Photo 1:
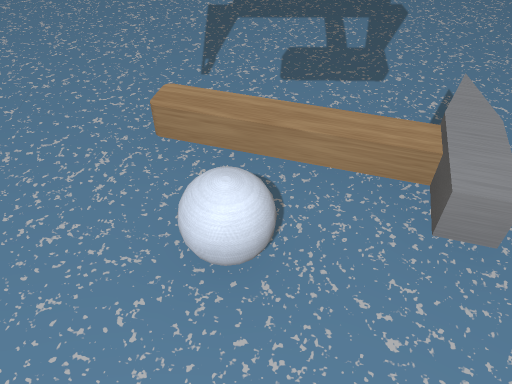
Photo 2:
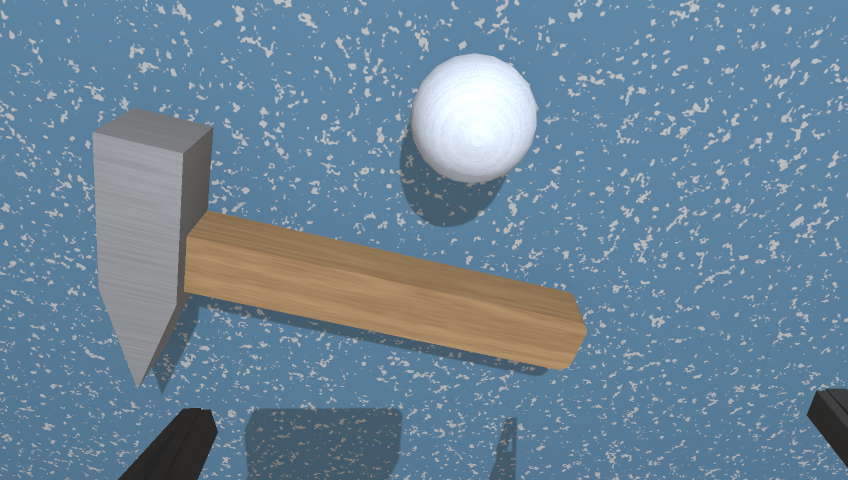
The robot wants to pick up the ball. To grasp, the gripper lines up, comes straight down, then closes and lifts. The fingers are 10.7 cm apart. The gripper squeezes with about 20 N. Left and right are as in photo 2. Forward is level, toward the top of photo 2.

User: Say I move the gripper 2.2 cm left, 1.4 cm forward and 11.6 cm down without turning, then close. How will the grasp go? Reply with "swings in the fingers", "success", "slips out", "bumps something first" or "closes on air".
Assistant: success
